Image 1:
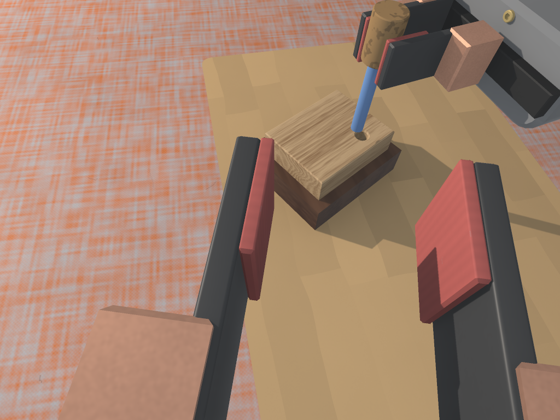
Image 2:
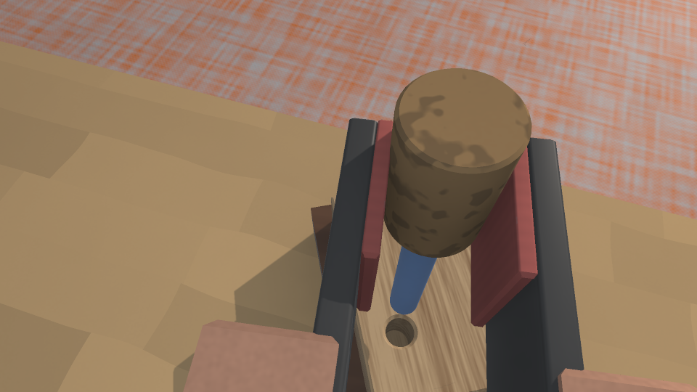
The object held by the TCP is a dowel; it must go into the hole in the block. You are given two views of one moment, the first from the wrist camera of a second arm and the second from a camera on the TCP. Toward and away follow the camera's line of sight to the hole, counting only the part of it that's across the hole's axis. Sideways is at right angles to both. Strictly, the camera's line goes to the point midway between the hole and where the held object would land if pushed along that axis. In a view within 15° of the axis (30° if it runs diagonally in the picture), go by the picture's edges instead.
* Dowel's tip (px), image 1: (356, 127)
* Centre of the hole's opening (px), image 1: (362, 135)
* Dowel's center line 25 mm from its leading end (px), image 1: (367, 93)
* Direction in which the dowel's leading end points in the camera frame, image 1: [-0.04, 0.52, 0.85]
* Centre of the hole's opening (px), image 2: (400, 331)
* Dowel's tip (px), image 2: (403, 300)
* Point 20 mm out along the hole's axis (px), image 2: (410, 309)
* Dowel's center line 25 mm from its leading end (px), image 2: (416, 262)
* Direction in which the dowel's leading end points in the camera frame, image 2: [0.00, 0.50, 0.86]
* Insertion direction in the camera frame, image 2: [-0.01, 0.50, 0.86]
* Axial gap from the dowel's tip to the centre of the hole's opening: 8.3 mm
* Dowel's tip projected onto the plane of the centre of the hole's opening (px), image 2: (400, 310)
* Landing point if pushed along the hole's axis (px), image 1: (354, 138)
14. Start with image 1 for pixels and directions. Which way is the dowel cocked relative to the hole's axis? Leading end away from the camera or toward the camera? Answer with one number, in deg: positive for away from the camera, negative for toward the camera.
1
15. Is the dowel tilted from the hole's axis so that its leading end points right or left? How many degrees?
Left, 1°
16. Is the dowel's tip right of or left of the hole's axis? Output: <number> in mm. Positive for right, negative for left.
-4.0
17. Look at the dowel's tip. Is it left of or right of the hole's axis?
Left
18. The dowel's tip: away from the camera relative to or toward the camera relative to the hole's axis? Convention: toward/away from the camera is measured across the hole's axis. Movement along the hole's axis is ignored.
Toward
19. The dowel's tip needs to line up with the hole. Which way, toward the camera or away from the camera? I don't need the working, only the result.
Away
